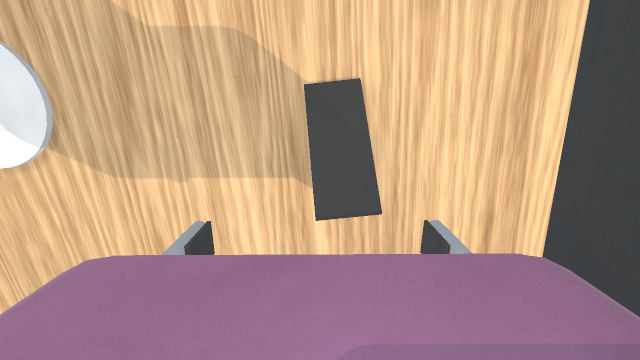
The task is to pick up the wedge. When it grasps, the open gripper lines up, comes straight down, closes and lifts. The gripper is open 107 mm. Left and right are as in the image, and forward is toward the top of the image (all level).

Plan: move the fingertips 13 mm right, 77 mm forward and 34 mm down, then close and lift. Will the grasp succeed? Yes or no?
No

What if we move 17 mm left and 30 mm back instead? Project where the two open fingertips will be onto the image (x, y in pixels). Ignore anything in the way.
(188, 286) and (384, 285)

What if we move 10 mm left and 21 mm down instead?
(208, 219) and (391, 219)
